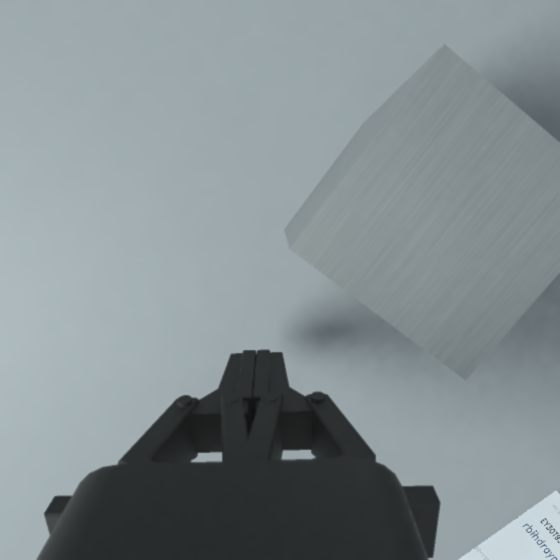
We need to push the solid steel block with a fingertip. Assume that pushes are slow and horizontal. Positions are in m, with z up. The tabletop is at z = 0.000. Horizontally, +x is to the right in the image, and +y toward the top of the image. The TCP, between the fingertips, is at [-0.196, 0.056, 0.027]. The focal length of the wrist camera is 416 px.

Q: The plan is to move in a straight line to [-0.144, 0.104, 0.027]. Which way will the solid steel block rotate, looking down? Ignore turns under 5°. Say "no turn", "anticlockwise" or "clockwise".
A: anticlockwise
